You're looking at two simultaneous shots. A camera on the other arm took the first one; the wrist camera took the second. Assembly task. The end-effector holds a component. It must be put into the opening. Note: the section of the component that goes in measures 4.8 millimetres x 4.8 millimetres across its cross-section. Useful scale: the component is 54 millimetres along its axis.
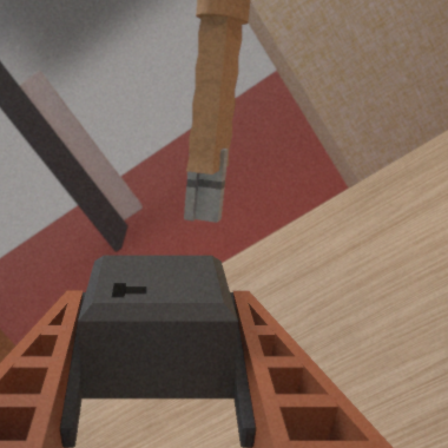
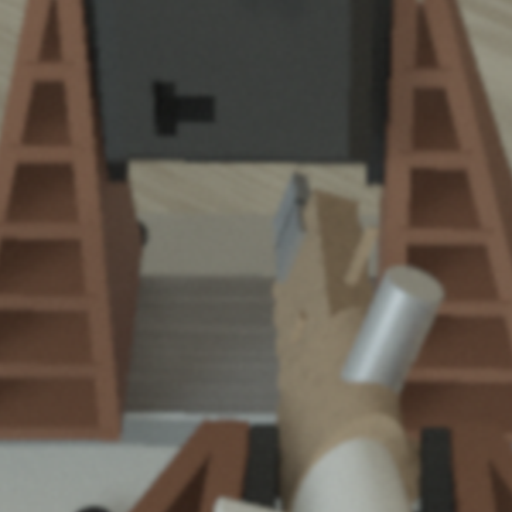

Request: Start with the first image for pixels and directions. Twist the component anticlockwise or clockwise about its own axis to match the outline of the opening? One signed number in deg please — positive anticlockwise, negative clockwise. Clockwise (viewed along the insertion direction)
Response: 20

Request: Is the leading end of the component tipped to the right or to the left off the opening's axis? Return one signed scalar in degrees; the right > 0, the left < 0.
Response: -4

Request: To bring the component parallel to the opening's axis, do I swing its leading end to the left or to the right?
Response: right

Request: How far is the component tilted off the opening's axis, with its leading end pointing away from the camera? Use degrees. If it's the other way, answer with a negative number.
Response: -4

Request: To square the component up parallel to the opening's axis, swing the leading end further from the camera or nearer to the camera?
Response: further

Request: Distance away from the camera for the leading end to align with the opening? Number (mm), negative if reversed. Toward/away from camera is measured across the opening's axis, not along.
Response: 1.7

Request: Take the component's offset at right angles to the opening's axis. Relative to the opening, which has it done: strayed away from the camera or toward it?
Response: toward
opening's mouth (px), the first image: [129, 290]
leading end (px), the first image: [203, 218]
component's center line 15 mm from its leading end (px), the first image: [213, 117]
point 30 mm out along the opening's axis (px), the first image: [126, 100]
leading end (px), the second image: [310, 202]
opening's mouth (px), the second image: [184, 109]
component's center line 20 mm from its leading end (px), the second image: [324, 327]
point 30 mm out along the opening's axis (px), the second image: [151, 299]
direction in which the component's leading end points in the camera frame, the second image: [-0.09, -0.51, 0.85]
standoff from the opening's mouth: 12.7 mm
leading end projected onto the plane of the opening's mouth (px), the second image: [312, 129]
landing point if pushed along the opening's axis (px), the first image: [201, 295]
